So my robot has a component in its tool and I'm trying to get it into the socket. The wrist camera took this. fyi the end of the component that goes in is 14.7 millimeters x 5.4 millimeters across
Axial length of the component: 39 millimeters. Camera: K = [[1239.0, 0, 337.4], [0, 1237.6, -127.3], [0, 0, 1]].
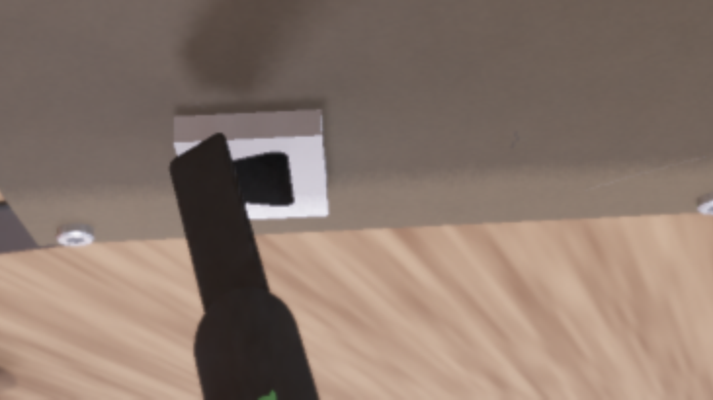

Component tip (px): (204, 183)
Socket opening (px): (256, 181)
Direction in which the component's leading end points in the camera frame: [-0.29, -0.64, 0.71]
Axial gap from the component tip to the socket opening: 4.7 mm
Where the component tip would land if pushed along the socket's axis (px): (205, 134)
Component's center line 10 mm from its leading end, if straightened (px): (202, 296)
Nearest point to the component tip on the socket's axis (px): (257, 227)
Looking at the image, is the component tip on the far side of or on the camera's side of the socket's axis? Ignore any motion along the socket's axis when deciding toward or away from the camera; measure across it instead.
Camera's side
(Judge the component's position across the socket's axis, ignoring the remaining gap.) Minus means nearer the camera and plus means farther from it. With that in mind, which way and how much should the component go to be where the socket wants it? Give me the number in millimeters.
+12.9 mm
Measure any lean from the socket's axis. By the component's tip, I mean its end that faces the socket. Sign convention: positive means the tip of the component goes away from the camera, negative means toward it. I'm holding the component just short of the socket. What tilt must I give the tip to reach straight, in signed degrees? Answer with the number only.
-15
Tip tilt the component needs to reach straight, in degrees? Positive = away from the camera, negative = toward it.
-15°
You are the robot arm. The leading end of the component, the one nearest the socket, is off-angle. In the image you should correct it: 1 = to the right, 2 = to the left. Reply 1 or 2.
1
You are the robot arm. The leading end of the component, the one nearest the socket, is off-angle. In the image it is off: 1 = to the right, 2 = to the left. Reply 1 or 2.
2
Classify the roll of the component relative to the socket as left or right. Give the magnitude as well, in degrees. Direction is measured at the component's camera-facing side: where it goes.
0°
